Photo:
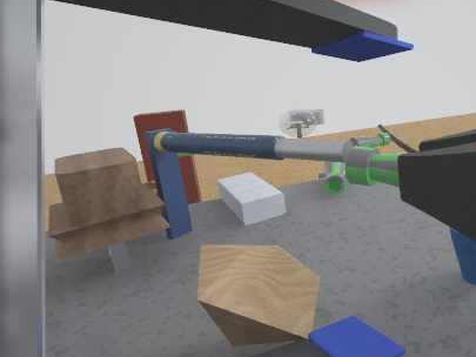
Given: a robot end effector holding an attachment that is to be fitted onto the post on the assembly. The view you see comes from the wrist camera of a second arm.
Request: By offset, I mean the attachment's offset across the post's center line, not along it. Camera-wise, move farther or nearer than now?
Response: Farther
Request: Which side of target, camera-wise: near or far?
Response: Near.
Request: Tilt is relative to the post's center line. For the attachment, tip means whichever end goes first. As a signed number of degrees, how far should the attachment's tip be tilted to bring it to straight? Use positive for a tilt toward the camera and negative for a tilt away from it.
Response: -5°
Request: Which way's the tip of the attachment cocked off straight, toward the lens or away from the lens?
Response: Toward
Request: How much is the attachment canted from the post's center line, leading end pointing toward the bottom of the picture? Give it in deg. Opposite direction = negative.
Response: -2
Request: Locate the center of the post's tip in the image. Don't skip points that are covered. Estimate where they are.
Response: (348, 151)
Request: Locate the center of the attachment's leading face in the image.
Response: (353, 164)
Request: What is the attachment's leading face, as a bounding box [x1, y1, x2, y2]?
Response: [344, 146, 361, 183]
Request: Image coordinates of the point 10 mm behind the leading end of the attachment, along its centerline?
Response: (376, 167)
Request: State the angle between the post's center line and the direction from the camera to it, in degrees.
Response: 58
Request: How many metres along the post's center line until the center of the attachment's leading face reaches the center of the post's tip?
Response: 0.0046 m
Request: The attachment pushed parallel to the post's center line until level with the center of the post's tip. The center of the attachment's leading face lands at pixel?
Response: (344, 164)
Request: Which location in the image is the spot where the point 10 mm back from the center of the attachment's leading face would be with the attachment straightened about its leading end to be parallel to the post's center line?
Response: (375, 166)
